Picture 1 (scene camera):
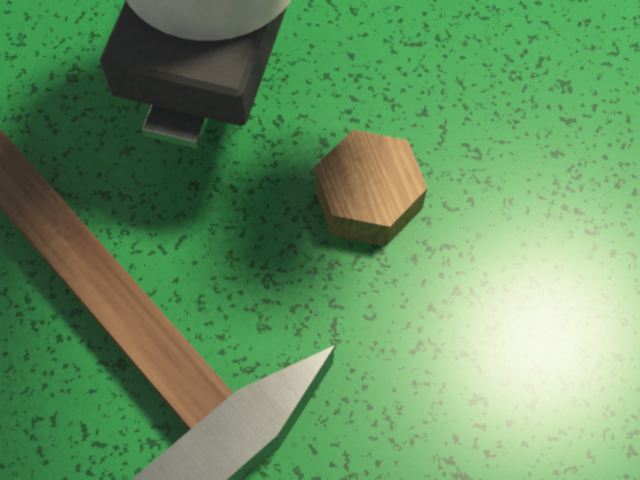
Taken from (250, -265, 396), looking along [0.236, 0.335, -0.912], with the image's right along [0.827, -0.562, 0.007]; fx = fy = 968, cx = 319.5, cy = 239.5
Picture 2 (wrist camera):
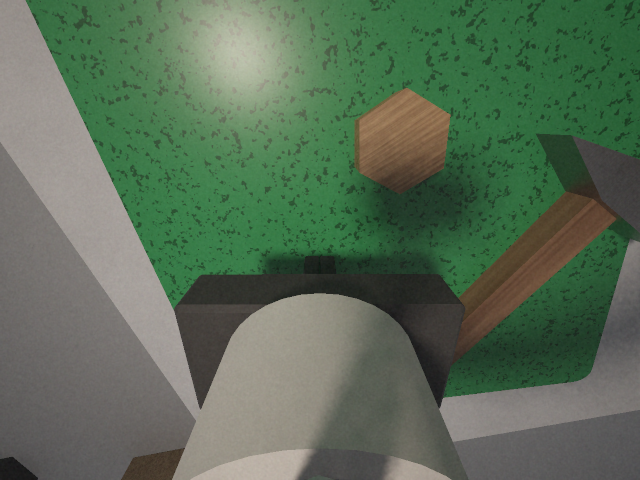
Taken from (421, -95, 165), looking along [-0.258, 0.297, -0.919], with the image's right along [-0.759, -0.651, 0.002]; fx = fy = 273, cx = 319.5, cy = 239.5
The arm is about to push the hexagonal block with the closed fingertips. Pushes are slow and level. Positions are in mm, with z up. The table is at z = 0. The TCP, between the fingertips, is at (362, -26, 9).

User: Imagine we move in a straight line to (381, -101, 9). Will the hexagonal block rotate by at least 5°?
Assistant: No

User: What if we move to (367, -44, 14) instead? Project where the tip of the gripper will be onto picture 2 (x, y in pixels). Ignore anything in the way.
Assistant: (332, 254)

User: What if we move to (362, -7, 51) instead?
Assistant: (295, 337)

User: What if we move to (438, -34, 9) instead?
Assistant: (227, 189)

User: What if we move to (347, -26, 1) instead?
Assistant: (336, 280)

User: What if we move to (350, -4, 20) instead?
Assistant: (311, 314)
